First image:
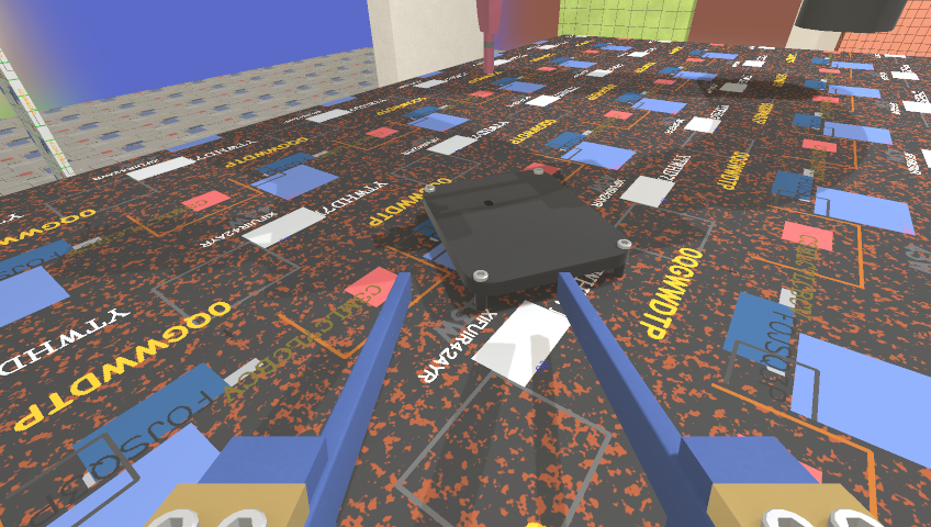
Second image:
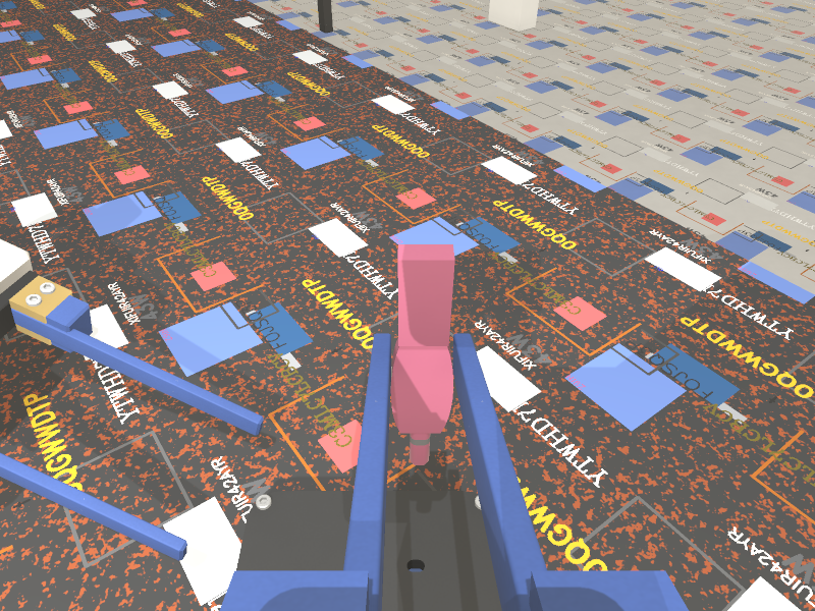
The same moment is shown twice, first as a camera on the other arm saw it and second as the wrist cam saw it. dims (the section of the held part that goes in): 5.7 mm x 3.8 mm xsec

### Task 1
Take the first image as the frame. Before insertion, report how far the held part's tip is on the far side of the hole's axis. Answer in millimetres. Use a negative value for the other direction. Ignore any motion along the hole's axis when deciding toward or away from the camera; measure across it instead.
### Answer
0

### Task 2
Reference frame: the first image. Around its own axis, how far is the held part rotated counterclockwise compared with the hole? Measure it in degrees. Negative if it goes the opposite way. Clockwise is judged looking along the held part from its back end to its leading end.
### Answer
0.0
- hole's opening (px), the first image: (488, 203)
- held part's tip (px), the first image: (488, 73)
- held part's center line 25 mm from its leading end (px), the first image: (488, 7)
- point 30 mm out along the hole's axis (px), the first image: (488, 148)
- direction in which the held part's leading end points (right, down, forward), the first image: [0.02, 0.82, 0.57]
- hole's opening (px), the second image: (415, 565)
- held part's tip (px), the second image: (419, 461)
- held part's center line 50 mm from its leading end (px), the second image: (423, 339)
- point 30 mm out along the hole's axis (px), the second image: (417, 522)
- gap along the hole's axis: 65 mm
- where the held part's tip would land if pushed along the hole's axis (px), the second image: (415, 565)
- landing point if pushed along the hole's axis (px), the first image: (488, 203)
